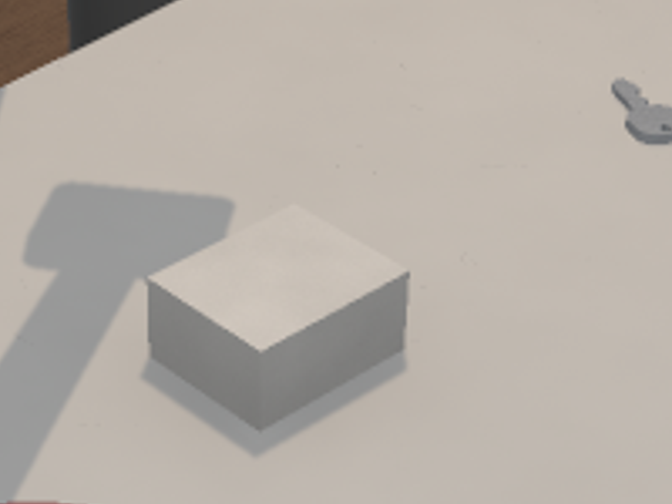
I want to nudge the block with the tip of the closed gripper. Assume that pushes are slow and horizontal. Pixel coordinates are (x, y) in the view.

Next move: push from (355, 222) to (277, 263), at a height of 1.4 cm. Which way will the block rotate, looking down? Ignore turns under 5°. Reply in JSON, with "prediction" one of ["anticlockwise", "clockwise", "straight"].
{"prediction": "anticlockwise"}
